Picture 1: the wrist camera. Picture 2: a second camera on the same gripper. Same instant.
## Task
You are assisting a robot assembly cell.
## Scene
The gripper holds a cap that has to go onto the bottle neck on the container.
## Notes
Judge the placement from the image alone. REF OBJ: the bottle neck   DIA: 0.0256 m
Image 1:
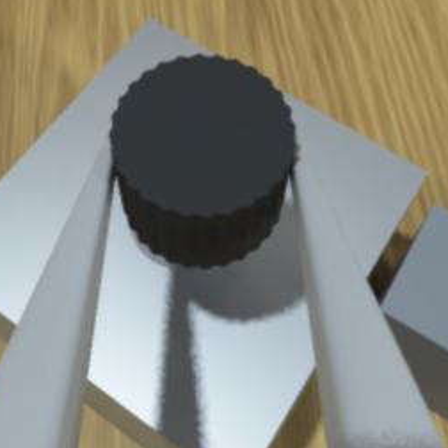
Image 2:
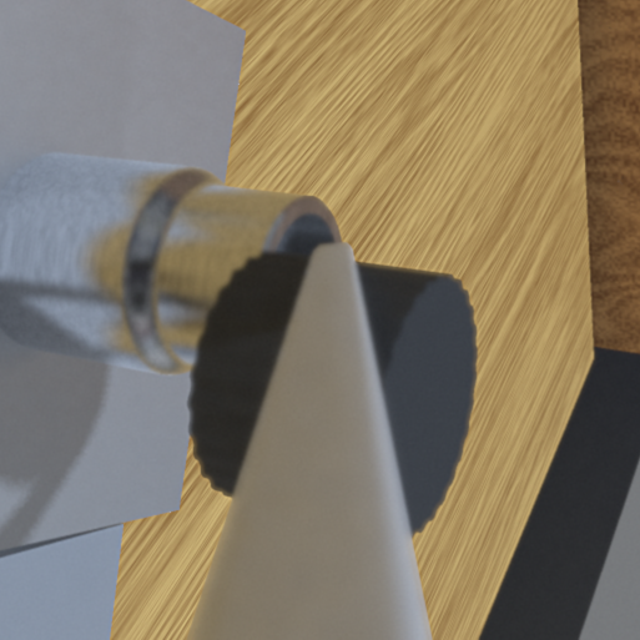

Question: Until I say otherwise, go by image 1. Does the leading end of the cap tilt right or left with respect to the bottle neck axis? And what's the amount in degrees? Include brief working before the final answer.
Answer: Leading end at [202, 191]
20 mm back along its center line: [202, 141]
If it were straight, that would be at [202, 141]
The difference has a component of 0.0 px right
At about 5.7 px/mm, that's 0.0 / 5.7 = 0.0 mm
Its tail end leans asin(0.0 / 20) = 0° that way
So: 0°
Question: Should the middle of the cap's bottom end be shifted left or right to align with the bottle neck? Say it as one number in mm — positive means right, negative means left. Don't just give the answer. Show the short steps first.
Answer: Leading end at [202, 191], bottle neck at [183, 128]
Gap along the axis ≈ 0.2 mm
Pushed straight on, it lands at [202, 191]
Its miss has a component of 17.8 px right
Scale that way ≈ 4.94 px/mm
Offset = 17.8 / 4.94 = 3.6 mm
So: -3.6
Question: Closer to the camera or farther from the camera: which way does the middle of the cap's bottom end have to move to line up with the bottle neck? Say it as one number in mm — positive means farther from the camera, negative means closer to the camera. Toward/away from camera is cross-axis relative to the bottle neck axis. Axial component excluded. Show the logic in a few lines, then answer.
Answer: Image 1: leading end at [202, 191], bottle neck at [183, 128]
Image 2: leading end at [258, 373], bottle neck at [303, 289]
Let g be the gap along the axis, d the offset away from image 1's camera, and s the offset to the right in image 1
s ≈ 3.6 mm
In image 1 it looks -12.5 mm out along the axis: 0.5 g + 0.86 d - 0.02 s = -12.5
In image 2 it looks -4.2 mm out along the axis: 0.89 g + 0.37 d + 0.28 s = -4.2
Solving: g = 0.2 mm, d = -14.6 mm
So: +14.6
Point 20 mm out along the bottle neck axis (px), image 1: [181, 74]
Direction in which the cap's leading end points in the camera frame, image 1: [0.00, 0.53, 0.85]
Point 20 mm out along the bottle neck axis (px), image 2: [440, 310]
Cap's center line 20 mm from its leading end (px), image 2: [400, 400]
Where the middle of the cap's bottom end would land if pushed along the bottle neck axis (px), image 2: [257, 373]
